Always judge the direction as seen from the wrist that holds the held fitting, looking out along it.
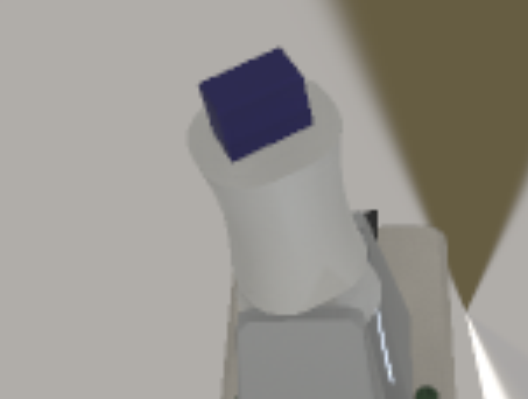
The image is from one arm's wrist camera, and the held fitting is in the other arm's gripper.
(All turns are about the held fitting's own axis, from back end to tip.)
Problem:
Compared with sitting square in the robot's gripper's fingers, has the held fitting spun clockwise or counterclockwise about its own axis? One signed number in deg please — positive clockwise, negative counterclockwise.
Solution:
28
